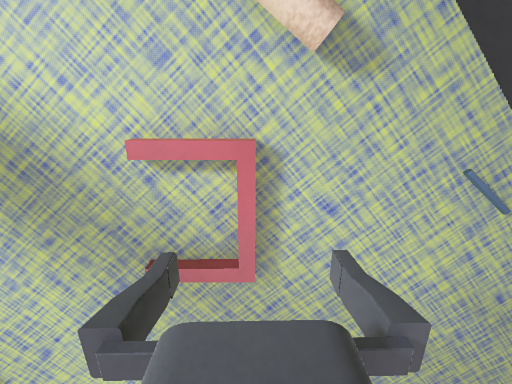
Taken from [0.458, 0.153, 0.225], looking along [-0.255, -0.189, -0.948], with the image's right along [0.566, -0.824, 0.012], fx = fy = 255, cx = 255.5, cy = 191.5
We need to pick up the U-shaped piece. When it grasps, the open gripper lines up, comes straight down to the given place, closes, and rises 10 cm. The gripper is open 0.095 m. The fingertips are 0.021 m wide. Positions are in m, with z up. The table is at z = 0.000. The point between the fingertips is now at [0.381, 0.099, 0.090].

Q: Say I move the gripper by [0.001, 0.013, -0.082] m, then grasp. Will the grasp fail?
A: No

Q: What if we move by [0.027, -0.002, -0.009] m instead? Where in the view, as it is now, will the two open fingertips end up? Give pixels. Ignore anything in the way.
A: [206, 229] and [356, 227]

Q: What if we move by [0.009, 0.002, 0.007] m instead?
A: [178, 261] and [340, 259]

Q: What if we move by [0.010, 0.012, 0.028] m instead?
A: [150, 273] and [340, 270]

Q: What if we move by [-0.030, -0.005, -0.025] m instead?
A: [173, 277] and [300, 275]
